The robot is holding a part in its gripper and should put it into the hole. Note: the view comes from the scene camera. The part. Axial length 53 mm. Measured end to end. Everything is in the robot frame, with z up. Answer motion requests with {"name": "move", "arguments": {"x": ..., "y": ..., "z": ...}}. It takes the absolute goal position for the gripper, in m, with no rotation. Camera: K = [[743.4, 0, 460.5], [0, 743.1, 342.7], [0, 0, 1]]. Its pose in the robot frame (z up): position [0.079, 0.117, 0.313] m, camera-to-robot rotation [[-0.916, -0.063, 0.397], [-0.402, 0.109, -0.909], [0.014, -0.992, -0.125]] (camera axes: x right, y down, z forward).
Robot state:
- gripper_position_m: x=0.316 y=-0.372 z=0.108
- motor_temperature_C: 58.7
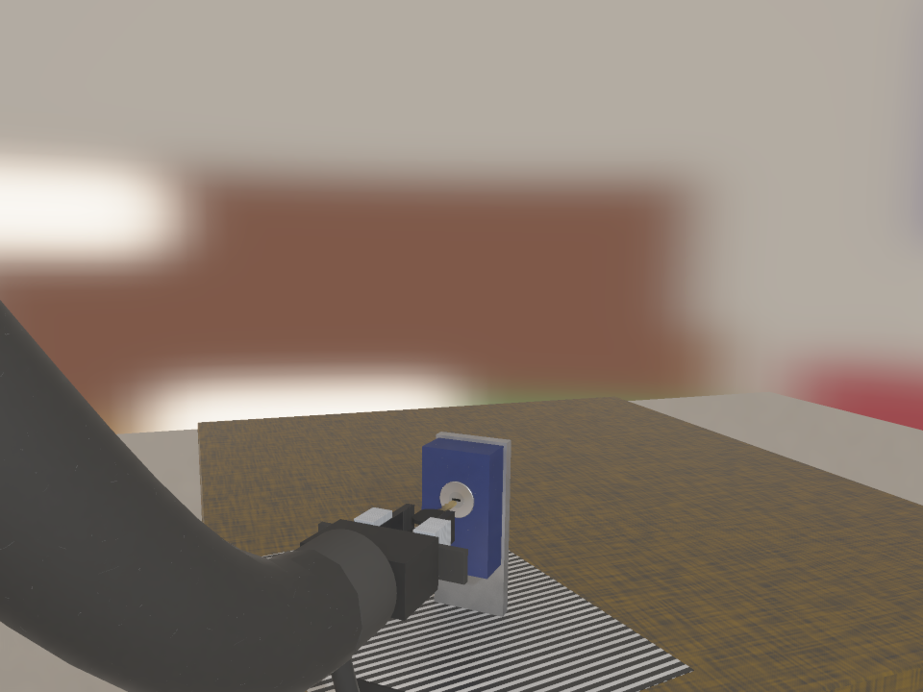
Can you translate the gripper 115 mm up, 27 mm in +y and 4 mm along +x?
{"name": "move", "arguments": {"x": 0.320, "y": -0.345, "z": 0.223}}
